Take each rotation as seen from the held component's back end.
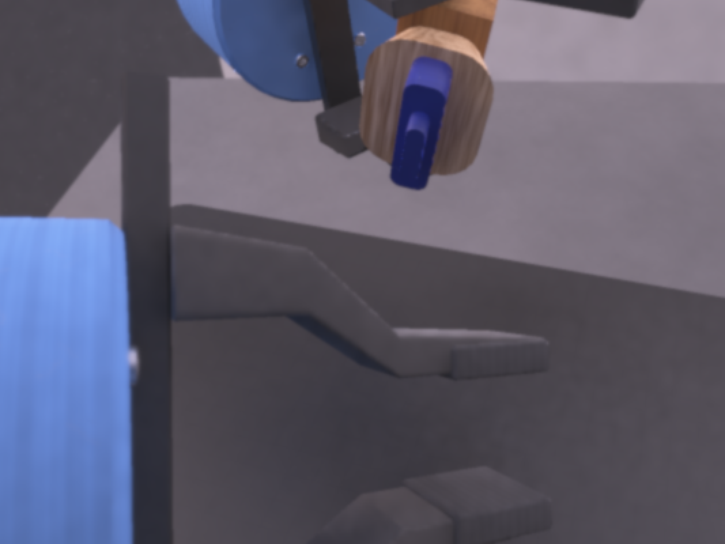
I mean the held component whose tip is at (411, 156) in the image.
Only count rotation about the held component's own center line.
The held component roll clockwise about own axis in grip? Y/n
no
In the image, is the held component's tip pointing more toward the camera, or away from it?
toward
